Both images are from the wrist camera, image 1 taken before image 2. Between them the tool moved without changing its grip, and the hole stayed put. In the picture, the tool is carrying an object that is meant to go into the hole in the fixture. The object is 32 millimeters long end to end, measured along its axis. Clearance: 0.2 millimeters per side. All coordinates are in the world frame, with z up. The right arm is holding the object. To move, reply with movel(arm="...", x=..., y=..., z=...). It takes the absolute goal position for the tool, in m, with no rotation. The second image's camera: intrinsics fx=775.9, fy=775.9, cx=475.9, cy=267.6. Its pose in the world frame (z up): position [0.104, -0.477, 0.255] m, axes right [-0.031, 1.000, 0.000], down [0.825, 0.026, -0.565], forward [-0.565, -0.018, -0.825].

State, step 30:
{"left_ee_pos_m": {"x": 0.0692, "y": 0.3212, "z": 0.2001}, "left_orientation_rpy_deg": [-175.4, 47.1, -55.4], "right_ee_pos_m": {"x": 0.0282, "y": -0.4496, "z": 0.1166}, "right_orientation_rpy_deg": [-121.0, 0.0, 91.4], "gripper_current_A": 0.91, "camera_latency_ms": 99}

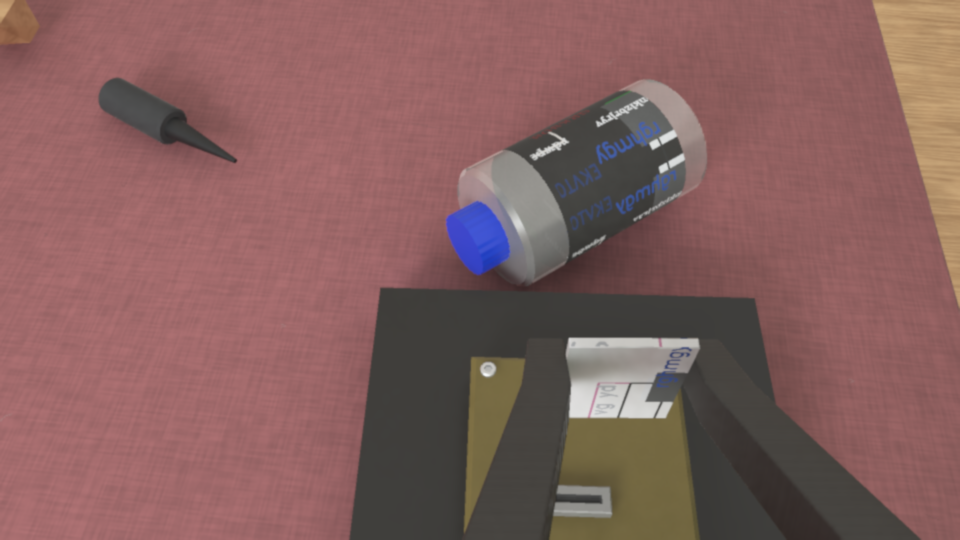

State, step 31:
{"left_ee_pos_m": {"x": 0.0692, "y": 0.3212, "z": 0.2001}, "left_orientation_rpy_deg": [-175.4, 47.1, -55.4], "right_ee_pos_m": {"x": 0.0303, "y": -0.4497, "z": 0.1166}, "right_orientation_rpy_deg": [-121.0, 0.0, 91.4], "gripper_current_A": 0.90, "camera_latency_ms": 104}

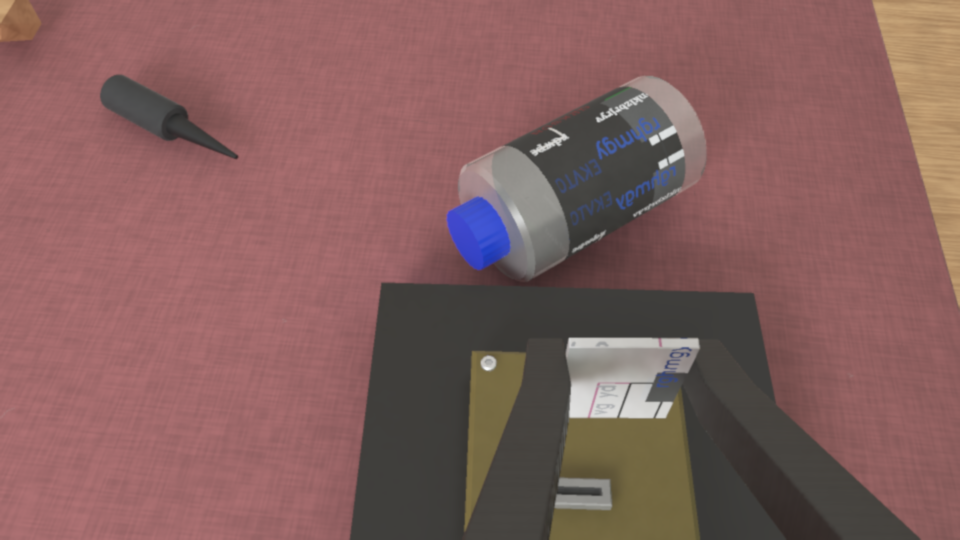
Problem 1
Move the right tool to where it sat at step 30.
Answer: movel(arm="right", x=0.0282, y=-0.4496, z=0.1166)
